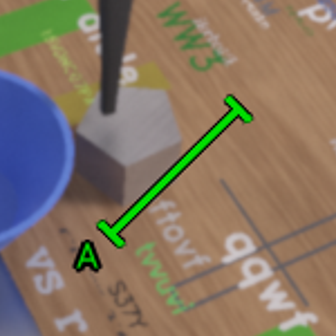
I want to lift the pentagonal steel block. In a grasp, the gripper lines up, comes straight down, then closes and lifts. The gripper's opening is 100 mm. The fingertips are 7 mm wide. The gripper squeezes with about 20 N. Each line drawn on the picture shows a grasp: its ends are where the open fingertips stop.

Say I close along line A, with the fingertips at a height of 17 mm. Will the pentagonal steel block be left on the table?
Yes
